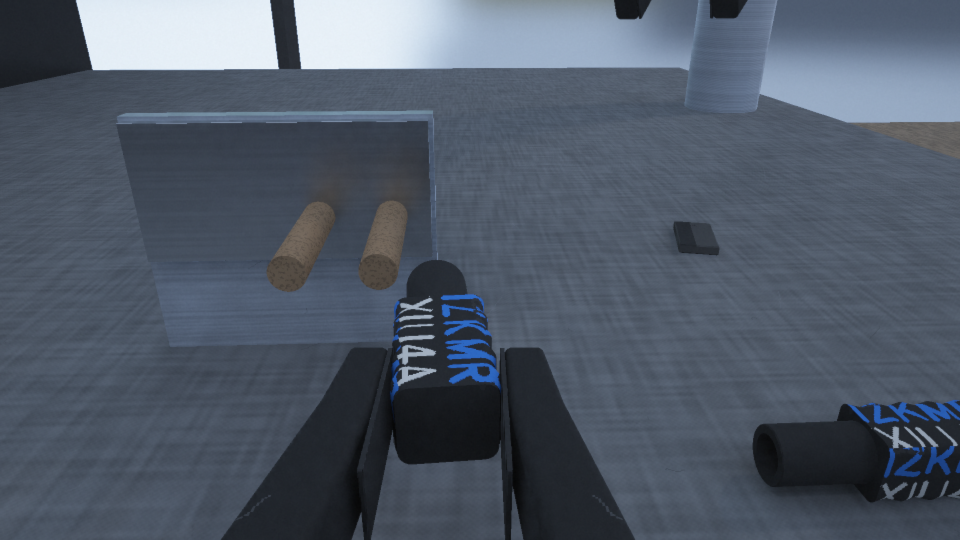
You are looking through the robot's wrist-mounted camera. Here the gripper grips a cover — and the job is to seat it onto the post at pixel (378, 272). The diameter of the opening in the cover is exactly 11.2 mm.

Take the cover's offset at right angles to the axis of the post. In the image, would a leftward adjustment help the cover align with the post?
Yes
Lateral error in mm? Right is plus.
16.1 mm
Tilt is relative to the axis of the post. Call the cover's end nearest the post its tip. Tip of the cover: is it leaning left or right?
Left.
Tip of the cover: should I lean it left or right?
Right.
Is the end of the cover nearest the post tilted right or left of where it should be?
left
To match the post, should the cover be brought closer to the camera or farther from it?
Closer
